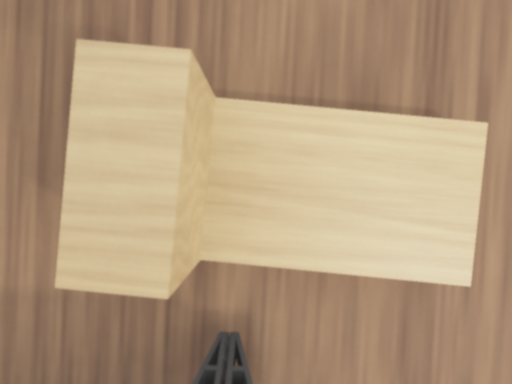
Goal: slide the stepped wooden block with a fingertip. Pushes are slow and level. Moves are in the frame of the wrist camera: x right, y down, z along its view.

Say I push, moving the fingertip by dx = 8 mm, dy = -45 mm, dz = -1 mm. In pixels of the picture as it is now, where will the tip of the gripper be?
(253, 212)

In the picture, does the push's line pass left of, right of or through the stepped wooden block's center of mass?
Through it

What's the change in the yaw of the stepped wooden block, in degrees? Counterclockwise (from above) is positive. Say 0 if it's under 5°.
0

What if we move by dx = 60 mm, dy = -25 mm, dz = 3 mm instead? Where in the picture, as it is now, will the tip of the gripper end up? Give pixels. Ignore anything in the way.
(396, 267)

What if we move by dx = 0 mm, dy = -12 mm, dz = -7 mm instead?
(228, 314)
